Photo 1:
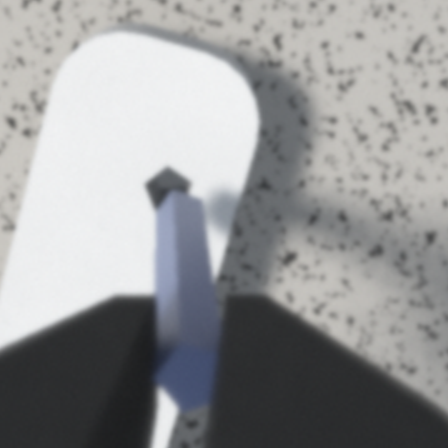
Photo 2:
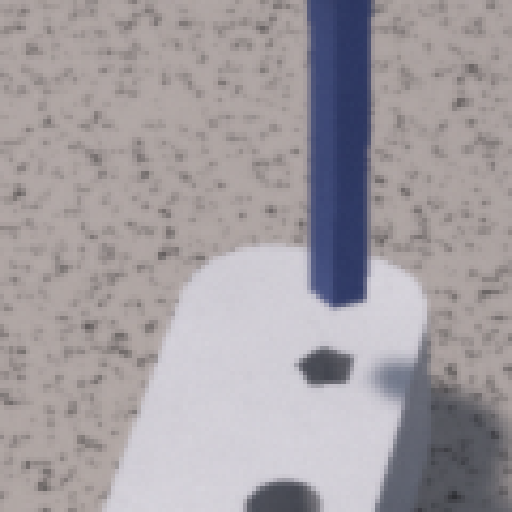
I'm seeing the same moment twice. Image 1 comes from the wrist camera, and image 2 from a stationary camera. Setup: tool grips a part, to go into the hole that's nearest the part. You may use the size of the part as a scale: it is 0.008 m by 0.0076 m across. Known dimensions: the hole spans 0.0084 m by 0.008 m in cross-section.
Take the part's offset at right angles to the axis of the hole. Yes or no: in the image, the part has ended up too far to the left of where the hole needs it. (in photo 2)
No
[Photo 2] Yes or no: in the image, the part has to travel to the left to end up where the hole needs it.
Yes
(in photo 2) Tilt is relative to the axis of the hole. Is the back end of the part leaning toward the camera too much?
Yes
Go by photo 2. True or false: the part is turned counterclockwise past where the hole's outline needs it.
True
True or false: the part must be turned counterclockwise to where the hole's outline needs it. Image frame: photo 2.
False
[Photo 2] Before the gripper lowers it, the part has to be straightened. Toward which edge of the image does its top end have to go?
Left
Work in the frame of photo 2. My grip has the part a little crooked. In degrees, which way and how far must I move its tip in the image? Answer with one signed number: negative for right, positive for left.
-3°
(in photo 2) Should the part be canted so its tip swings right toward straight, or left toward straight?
Right
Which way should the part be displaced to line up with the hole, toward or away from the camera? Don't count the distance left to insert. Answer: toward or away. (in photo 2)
away
